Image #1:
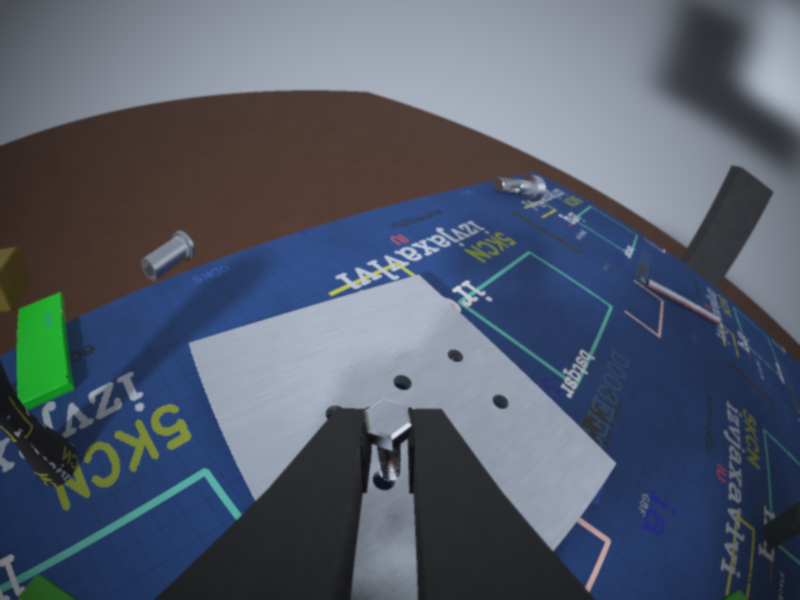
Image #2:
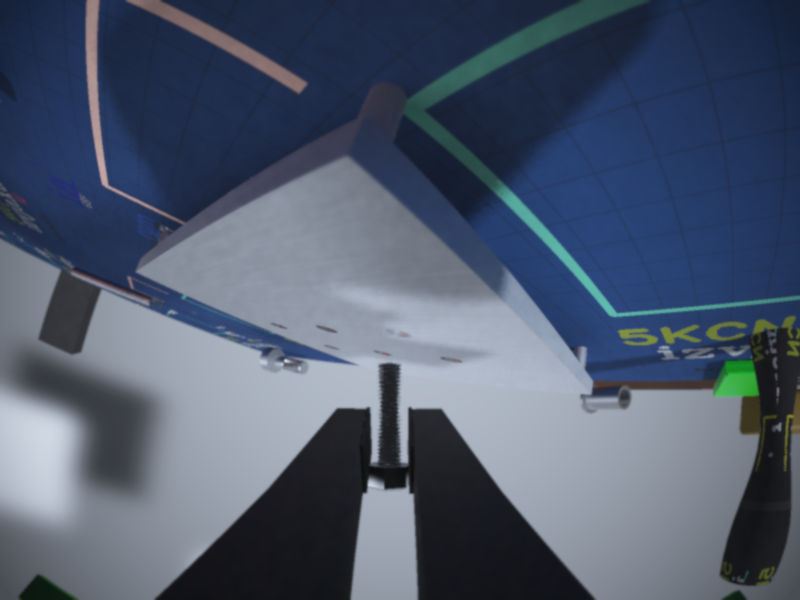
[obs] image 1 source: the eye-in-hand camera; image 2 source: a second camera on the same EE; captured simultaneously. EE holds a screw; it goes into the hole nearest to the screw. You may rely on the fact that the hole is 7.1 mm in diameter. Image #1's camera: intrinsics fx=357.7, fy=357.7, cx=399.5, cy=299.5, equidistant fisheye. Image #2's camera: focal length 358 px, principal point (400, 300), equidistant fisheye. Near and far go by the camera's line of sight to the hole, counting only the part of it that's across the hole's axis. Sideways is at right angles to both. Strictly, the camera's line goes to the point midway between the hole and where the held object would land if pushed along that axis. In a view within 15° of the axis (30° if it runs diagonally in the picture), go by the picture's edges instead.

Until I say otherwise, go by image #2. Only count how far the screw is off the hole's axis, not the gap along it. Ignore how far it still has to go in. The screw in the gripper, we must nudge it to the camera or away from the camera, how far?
Away from the camera, 0.7 mm.

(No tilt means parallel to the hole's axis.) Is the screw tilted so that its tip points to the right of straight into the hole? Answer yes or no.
no

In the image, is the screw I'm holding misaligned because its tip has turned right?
No

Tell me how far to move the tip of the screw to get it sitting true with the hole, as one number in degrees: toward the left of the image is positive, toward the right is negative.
-13°
